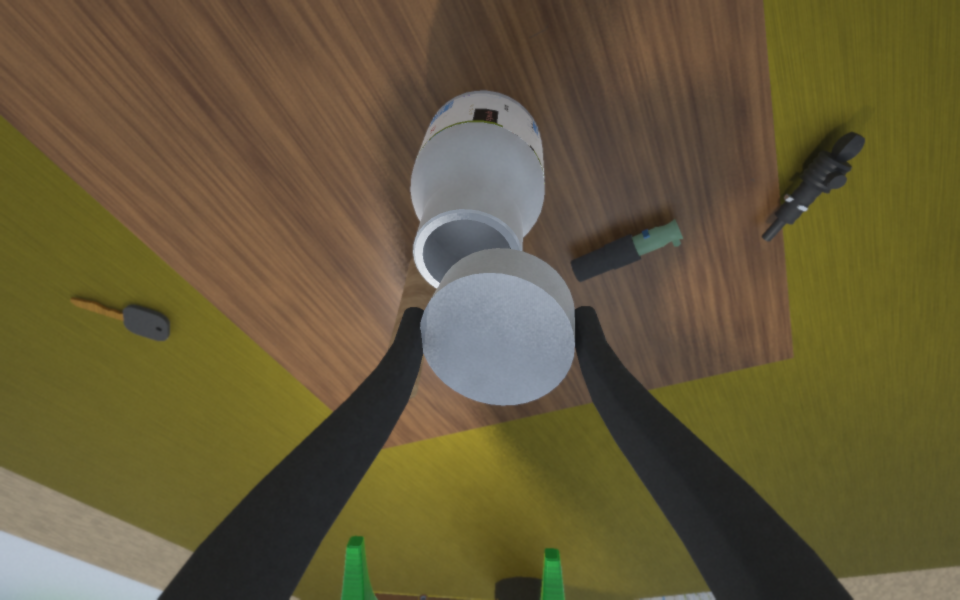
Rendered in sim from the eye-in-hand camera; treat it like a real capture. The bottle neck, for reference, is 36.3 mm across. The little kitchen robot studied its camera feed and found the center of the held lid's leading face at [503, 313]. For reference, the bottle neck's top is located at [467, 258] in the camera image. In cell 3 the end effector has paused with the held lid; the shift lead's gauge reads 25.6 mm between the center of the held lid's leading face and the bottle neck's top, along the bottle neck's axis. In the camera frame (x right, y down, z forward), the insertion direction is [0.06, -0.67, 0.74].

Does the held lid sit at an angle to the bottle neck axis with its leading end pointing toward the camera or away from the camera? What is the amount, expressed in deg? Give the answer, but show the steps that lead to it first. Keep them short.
Leading end at [503, 313]
10 mm back along its center line: [498, 331]
If it were straight, that would be at [502, 338]
The difference has a component of 5.7 px toward the camera
At about 2.58 px/mm, that's 5.7 / 2.58 = 2.2 mm
Its tail end leans asin(2.2 / 10) = 13° that way, so its leading end points away from the camera
Final answer: Away, 13°
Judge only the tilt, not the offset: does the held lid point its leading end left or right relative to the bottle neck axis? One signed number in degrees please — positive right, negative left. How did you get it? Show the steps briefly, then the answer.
Leading end at [503, 313]
10 mm back along its center line: [498, 331]
If it were straight, that would be at [502, 338]
The difference has a component of 4.5 px left
At about 3.69 px/mm, that's 4.5 / 3.69 = 1.2 mm
Its tail end leans asin(1.2 / 10) = 7° that way, so its leading end points right
Final answer: 7
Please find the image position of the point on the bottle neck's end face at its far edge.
[464, 297]
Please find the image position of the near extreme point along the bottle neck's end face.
[470, 212]
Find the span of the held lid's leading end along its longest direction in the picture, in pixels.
140 px
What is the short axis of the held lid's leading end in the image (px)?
120 px
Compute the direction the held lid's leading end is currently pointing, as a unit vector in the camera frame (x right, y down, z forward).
[0.16, -0.47, 0.87]
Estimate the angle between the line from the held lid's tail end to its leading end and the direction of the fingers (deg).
8°
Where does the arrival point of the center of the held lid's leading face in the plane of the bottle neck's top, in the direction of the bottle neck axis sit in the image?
[506, 260]
